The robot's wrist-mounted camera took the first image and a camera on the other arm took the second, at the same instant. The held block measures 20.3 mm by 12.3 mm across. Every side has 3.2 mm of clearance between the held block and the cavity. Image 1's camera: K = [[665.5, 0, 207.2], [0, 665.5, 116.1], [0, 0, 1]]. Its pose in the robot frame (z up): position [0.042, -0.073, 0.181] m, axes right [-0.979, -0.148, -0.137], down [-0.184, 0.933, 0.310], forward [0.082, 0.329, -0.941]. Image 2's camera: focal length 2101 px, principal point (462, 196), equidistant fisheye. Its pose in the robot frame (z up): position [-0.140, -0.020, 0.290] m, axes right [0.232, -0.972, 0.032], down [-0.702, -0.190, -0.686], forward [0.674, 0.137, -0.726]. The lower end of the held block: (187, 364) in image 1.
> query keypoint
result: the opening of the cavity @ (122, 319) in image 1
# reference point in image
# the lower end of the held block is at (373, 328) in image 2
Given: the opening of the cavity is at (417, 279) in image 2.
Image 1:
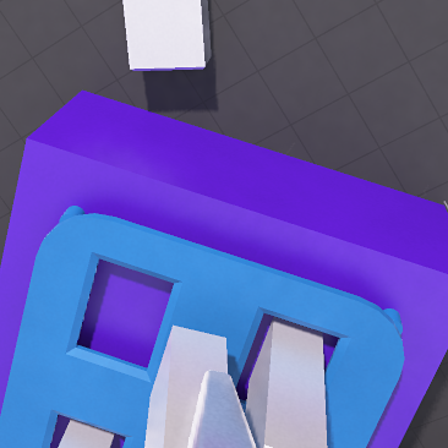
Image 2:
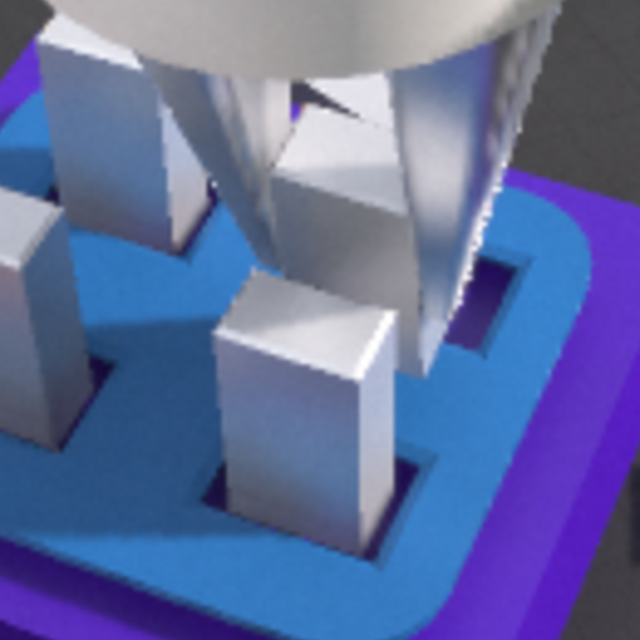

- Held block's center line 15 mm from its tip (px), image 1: (185, 415)
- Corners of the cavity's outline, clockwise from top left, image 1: (97, 260), (173, 285), (145, 374), (74, 350)
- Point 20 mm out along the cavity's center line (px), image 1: (97, 375)
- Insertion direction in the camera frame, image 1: [0.14, -0.31, 0.94]
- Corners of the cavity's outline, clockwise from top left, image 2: (360, 213), (519, 261), (477, 348), (312, 296)
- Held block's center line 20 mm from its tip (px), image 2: (366, 250)
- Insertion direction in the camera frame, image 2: [-0.03, 0.69, 0.73]
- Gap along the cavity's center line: 8.3 mm
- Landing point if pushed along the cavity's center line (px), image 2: (373, 363)
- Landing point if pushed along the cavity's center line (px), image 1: (193, 341)

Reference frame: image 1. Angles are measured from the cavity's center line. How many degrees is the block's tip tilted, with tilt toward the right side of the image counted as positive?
-8°

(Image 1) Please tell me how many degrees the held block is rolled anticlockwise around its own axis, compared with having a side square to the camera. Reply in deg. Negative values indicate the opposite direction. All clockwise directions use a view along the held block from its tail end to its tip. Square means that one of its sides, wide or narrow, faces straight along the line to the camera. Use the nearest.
-13

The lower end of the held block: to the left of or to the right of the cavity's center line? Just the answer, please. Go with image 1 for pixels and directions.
Right

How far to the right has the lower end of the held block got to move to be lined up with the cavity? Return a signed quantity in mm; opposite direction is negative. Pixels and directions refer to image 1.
-17.9

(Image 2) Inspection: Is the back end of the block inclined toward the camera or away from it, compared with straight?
The back end is inclined 8° toward the camera.

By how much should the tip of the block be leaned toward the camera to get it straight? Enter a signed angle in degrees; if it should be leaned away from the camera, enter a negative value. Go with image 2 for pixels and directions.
8°

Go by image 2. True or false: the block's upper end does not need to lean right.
false

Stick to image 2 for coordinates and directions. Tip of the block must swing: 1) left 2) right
1
